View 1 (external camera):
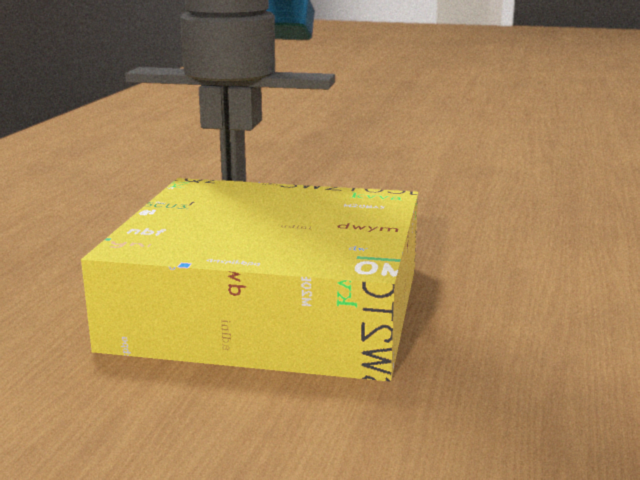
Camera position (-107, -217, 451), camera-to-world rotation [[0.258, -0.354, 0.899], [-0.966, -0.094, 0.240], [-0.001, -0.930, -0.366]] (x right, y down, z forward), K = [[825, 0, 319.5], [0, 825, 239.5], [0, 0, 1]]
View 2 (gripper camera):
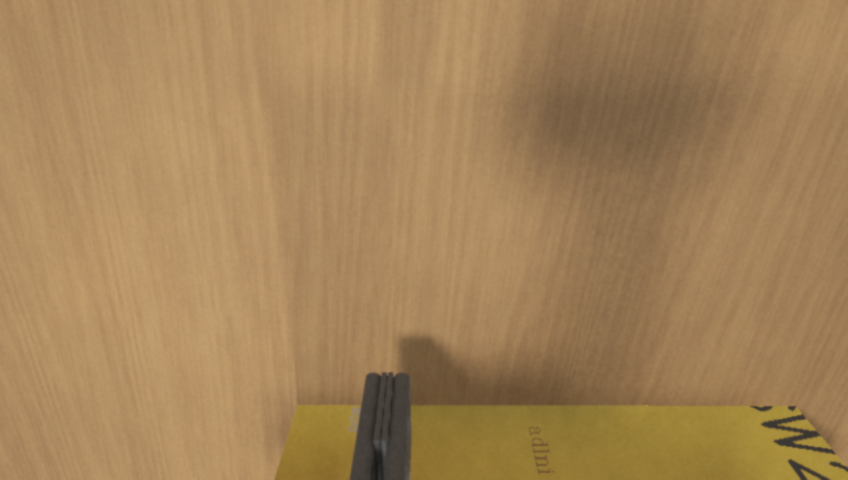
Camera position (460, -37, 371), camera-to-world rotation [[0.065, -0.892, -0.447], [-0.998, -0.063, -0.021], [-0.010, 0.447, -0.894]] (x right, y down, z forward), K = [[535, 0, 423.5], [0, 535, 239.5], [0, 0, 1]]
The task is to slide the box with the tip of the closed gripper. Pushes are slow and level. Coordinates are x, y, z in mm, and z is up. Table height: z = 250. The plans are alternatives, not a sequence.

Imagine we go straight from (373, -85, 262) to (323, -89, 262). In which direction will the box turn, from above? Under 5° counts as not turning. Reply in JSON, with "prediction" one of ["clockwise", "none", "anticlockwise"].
{"prediction": "none"}

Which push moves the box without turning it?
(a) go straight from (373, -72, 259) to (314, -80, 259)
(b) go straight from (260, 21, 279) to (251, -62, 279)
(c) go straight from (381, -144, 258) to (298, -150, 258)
(a)

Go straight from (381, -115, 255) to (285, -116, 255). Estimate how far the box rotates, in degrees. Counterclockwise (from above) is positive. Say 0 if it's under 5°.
-25

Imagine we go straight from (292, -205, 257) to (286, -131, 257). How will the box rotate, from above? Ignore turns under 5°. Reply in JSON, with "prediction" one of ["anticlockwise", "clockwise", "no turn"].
{"prediction": "no turn"}
